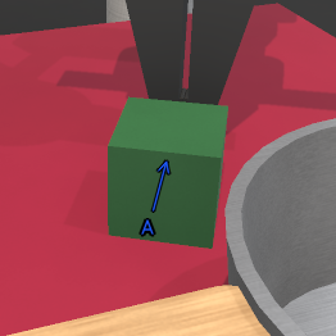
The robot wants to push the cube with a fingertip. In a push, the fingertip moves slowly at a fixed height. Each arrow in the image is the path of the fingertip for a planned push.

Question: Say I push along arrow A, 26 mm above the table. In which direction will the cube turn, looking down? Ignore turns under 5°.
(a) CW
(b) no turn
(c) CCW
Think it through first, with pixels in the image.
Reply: The push goes from (153, 210) to (166, 162).
In the image, it goes mostly up.
The center of mass is at (168, 170). Projected to the push's height, it's at (169, 149).
The push's line passes through the center of mass.
Pushing up, through the center of mass, slides it with almost no turn.
Answer: b
